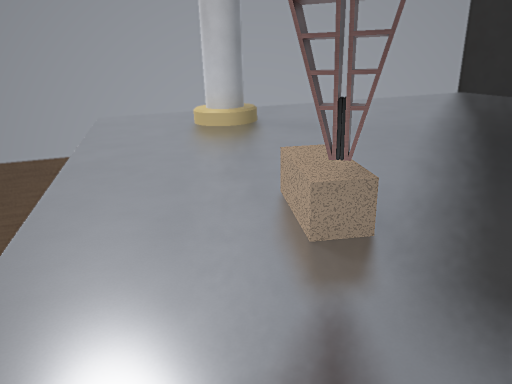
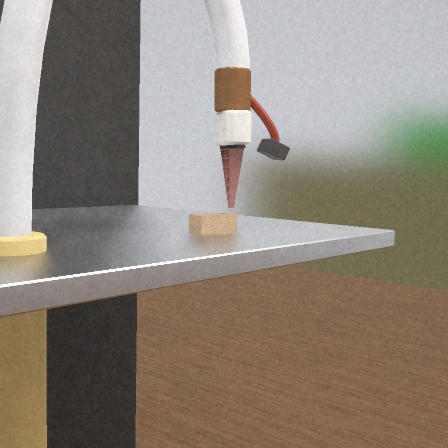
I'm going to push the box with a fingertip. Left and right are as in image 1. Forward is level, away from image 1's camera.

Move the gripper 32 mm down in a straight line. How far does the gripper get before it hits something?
About 10 mm
